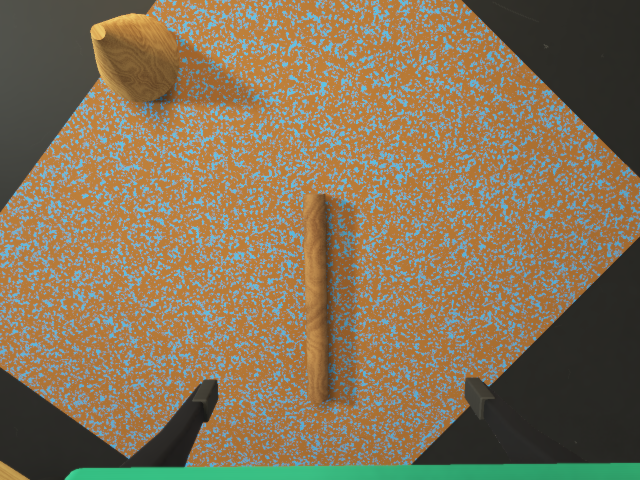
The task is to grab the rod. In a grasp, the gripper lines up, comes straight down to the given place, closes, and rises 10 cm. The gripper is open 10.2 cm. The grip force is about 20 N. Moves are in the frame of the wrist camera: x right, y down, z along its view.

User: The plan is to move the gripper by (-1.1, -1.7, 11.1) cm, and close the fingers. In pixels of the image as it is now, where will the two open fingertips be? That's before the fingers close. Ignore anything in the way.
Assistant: (244, 303) and (389, 302)

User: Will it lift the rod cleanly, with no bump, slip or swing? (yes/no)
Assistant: no
